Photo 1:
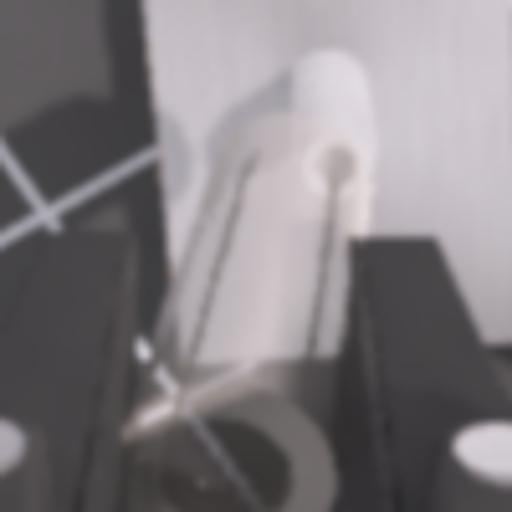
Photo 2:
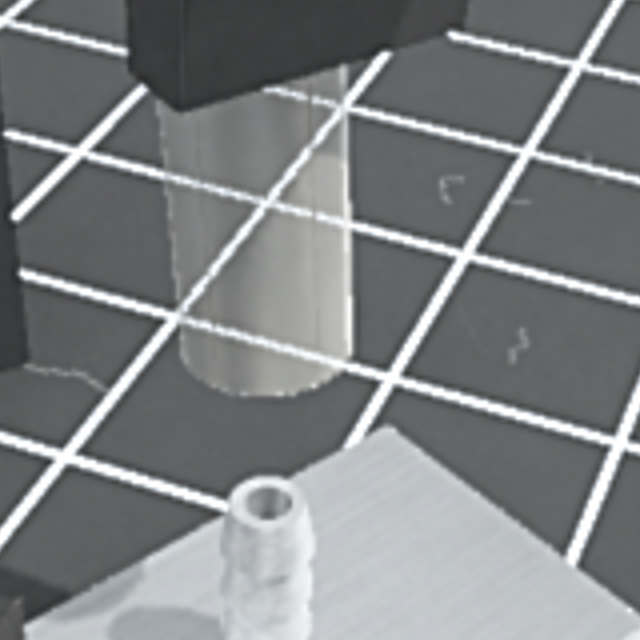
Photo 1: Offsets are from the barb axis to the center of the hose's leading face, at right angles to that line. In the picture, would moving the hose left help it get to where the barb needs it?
No
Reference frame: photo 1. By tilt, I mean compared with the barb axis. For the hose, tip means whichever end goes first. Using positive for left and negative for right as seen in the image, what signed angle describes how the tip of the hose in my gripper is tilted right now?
-7°
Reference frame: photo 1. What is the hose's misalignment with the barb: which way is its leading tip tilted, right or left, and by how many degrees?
Right, 7 degrees
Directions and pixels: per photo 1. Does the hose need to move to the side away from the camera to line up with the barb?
Yes
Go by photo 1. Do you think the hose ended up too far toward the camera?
Yes
